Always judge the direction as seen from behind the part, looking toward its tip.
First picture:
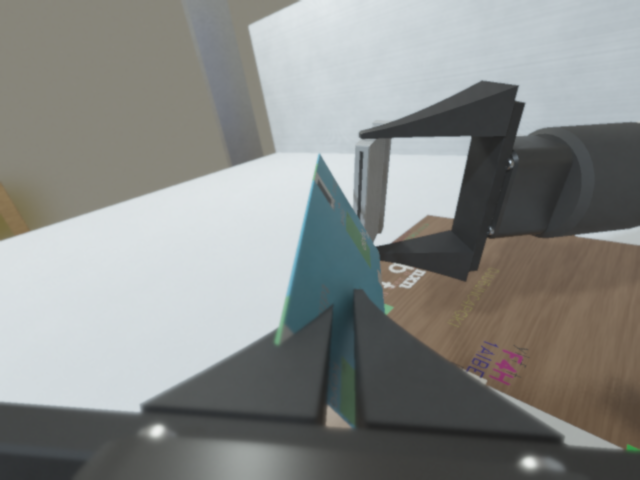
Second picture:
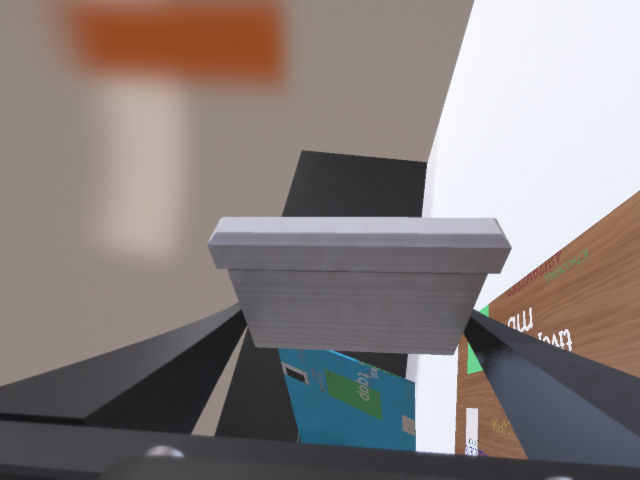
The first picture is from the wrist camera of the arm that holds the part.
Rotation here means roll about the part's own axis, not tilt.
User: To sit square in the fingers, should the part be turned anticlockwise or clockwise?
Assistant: clockwise

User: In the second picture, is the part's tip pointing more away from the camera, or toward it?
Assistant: toward
